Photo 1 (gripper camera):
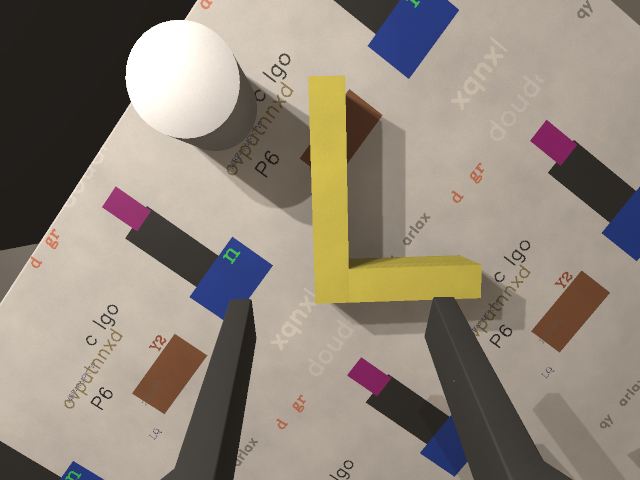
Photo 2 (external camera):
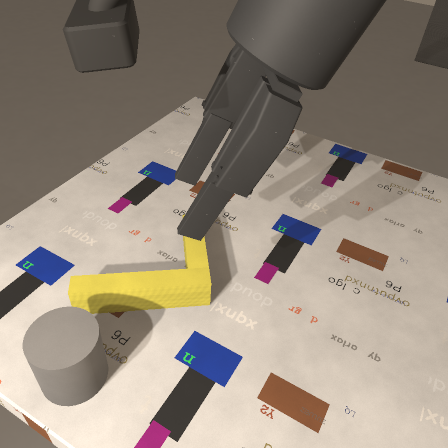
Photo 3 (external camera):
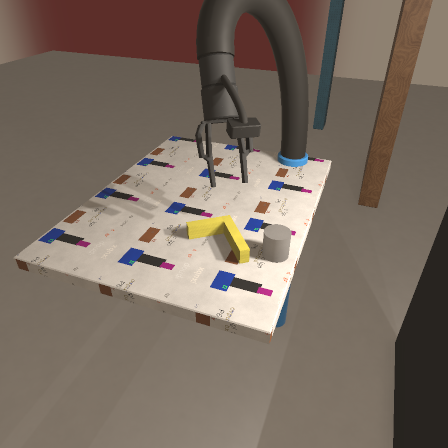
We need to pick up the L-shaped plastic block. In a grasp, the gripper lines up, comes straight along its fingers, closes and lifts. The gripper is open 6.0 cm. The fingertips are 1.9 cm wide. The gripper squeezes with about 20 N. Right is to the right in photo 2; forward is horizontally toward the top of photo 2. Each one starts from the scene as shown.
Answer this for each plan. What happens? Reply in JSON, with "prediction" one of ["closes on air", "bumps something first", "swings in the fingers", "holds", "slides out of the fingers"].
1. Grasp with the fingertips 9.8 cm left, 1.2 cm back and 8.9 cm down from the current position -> {"prediction": "holds"}
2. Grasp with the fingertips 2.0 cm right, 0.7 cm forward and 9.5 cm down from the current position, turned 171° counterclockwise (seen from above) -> {"prediction": "bumps something first"}
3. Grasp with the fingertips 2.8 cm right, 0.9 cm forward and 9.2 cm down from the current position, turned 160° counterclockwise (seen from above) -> {"prediction": "slides out of the fingers"}
